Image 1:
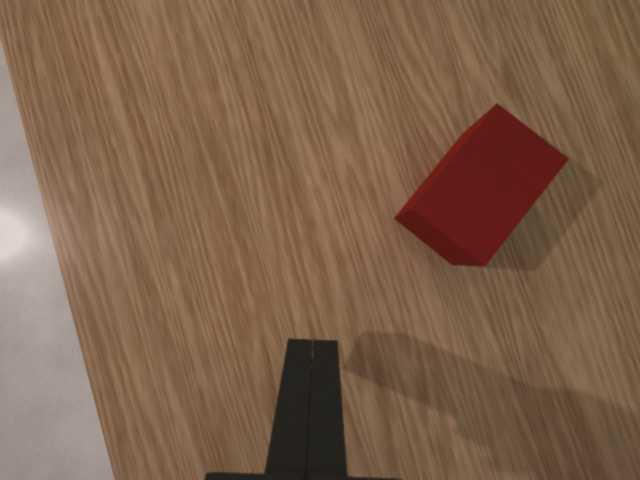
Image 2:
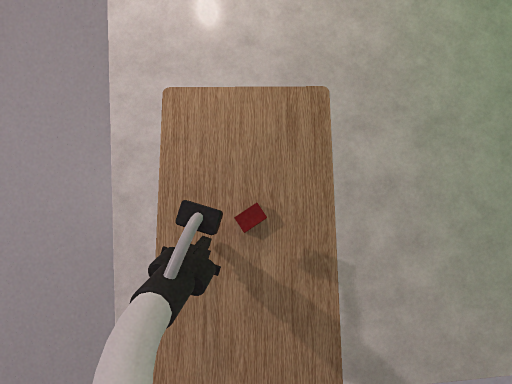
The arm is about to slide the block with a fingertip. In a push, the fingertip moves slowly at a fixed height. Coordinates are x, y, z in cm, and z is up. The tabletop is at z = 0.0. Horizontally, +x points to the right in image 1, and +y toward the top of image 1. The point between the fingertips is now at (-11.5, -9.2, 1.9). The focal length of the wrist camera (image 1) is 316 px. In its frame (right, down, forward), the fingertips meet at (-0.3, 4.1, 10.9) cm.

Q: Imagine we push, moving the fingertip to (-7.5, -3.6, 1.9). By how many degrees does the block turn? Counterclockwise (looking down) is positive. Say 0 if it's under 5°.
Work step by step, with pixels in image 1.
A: The push goes from (312, 359) to (424, 197).
In image 1, it goes mostly up.
The center of mass is at (472, 191). Projected to the push's height, it's at (480, 188).
The push's line passes left of the center of mass.
Pushing up, left of the center of mass, turns it clockwise.
Answer: -20
